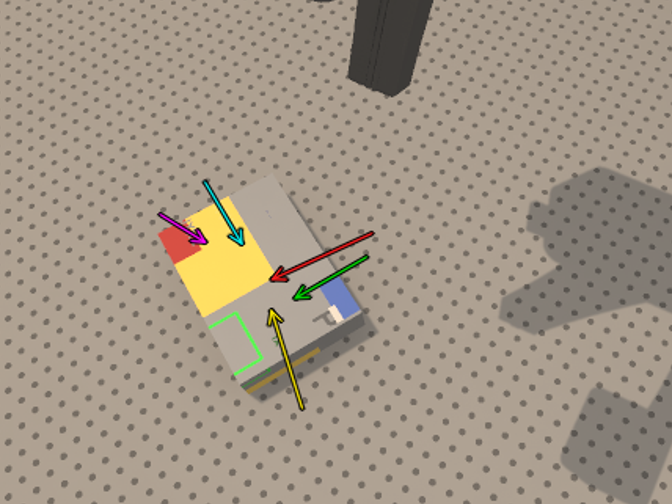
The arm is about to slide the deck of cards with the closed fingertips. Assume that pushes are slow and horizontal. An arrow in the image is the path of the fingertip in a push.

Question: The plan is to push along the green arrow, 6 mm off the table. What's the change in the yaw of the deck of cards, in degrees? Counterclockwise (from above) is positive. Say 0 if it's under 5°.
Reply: -17
